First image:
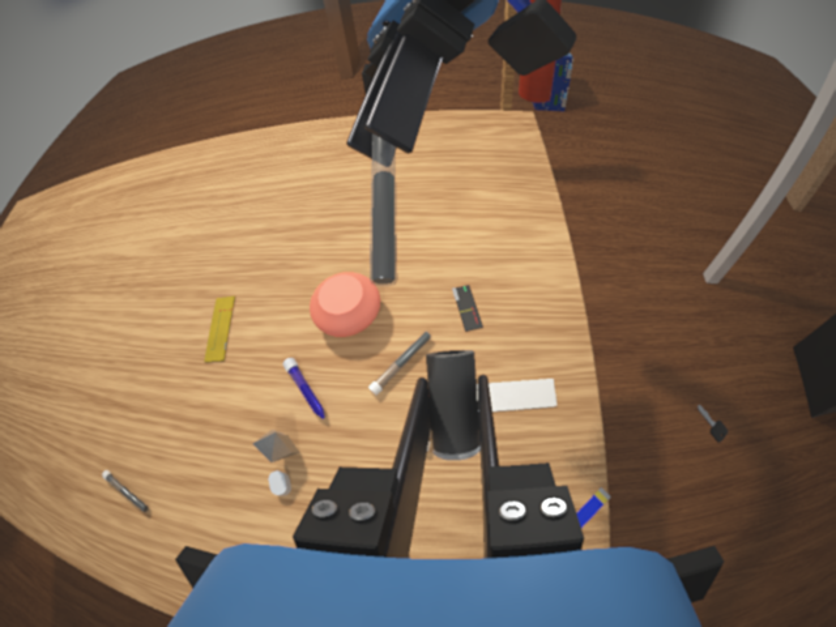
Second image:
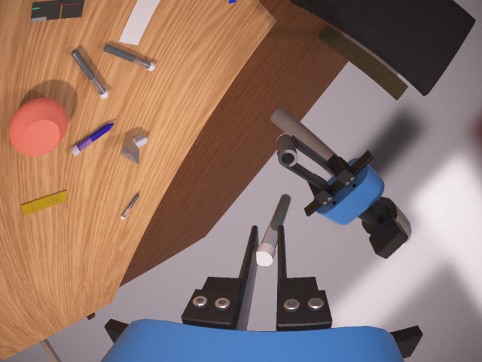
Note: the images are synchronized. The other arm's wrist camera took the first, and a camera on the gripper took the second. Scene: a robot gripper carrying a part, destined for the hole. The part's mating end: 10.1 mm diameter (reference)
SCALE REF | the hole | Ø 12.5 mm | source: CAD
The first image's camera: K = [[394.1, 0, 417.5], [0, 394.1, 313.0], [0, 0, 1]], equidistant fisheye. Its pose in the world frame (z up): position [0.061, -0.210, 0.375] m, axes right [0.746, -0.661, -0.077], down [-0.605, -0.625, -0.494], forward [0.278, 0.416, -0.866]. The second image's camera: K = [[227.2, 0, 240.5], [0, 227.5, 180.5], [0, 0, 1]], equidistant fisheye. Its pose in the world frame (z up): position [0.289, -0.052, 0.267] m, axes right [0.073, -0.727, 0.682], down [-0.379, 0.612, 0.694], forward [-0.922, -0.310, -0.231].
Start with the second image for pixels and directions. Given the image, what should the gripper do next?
Swing the part's rear end 11 degrees to the right and 13 degrees away from the viewer, pivoting on its tip. Shift the part 5.8 mm to the right and 24.9 mm toward the viewer. Then push it straight in.
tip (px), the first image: (383, 282)
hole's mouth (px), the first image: (450, 352)
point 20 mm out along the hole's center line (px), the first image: (446, 301)
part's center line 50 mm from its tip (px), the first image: (383, 170)
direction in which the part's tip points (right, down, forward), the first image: [0.03, 0.96, -0.28]
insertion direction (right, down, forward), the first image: [0.08, 1.00, 0.00]
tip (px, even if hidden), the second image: (286, 198)
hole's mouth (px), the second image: (288, 158)
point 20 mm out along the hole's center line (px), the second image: (289, 169)
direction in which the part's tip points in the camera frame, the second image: [0.33, -0.37, 0.87]
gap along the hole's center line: 28.5 mm
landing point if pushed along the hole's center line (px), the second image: (284, 180)
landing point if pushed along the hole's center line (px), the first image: (389, 361)
